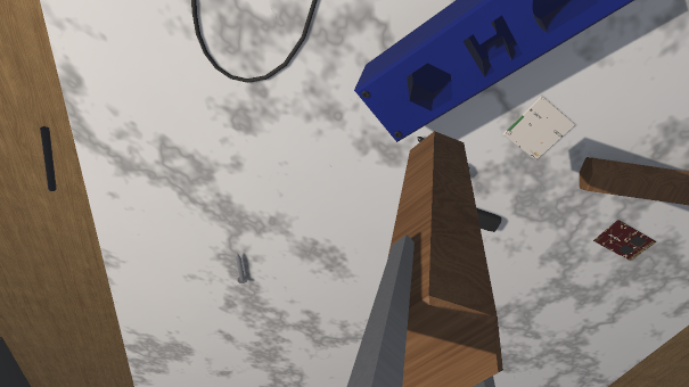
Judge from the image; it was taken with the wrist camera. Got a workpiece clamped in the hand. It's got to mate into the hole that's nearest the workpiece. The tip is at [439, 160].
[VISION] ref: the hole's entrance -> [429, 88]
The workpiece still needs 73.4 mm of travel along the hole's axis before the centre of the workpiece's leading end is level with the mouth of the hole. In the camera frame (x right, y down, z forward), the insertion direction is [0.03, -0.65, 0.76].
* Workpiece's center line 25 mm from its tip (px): [439, 179]
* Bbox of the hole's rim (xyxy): [407, 64, 452, 110]
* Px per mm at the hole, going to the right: 1.6
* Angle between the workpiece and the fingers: 0 deg
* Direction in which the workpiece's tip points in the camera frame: [0.00, -0.45, 0.89]
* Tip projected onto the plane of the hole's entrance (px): [442, 96]

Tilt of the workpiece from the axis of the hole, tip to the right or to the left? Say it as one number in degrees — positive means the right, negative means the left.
-1

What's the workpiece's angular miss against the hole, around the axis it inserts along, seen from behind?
5 degrees counterclockwise

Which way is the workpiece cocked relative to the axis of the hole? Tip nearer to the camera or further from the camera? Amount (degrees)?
Further, 14 deg

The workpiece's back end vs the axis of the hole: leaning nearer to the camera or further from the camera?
Nearer

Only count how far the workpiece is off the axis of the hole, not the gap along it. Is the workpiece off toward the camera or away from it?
away

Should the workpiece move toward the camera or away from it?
toward
